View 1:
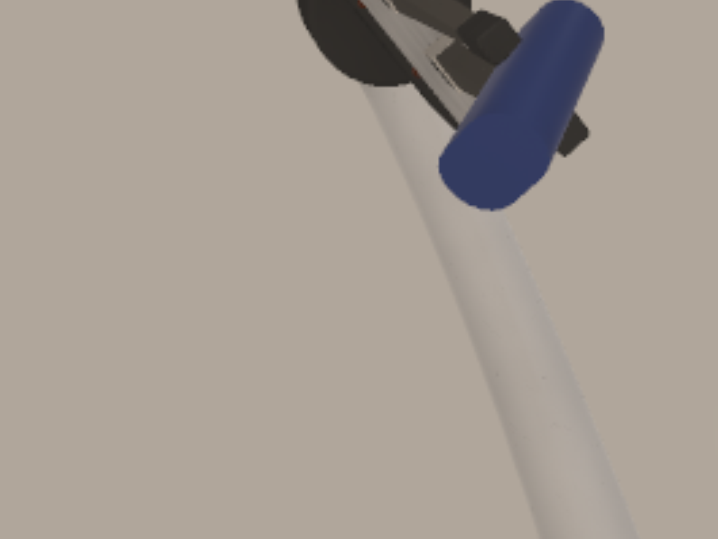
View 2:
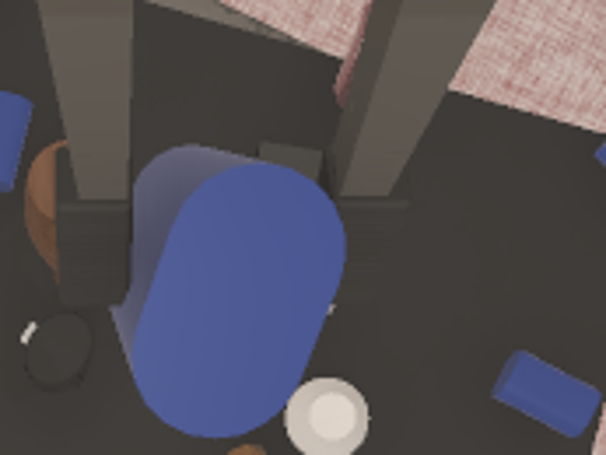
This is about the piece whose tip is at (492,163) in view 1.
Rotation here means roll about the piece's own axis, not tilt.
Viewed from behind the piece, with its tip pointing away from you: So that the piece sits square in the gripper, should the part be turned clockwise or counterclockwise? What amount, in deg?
Counterclockwise, 19 deg
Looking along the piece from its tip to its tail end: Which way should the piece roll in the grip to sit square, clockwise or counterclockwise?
Clockwise
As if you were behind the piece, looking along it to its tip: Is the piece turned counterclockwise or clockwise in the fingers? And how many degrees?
Clockwise, 19 deg
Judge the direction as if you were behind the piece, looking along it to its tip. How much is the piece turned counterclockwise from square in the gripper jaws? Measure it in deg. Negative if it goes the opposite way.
-19
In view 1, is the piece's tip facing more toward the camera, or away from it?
Toward
